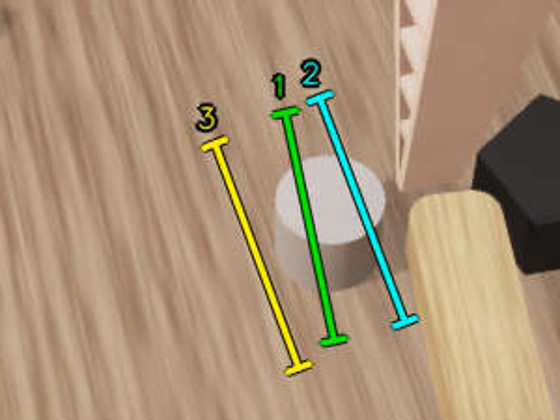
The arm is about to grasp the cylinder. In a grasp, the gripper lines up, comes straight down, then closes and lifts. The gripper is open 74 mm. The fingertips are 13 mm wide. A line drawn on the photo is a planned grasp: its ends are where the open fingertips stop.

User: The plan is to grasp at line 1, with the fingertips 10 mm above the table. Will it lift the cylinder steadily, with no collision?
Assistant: Yes
